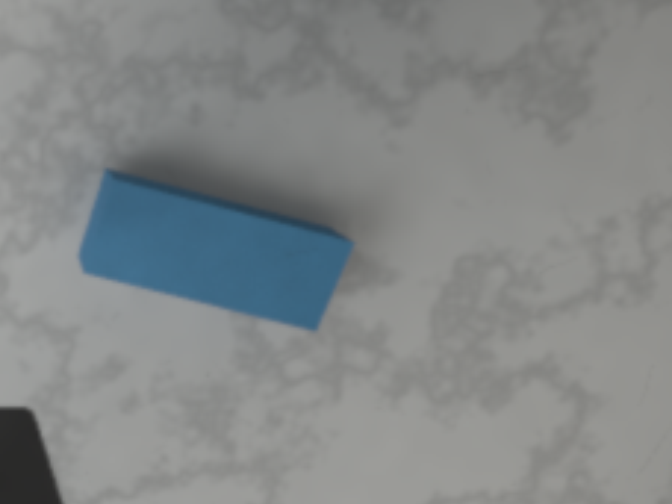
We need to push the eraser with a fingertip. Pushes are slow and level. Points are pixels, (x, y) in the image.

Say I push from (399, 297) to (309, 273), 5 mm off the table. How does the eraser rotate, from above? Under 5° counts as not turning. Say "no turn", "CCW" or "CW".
no turn
